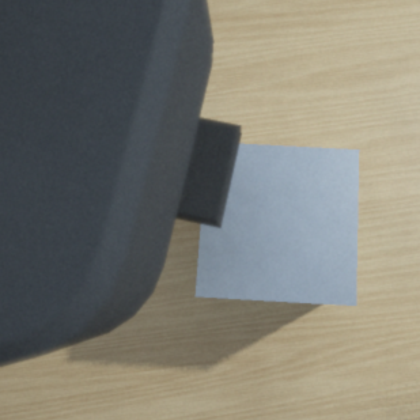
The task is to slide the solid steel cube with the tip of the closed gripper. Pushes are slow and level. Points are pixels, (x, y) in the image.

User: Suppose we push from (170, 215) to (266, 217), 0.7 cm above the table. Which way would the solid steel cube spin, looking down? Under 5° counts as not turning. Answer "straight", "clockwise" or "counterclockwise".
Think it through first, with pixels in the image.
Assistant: In the image, it goes mostly right.
The center of mass is at (275, 229). Projected to the push's height, it's at (273, 234).
The push's line passes above the center of mass.
Pushing right, above the center of mass, turns it clockwise.
Answer: clockwise
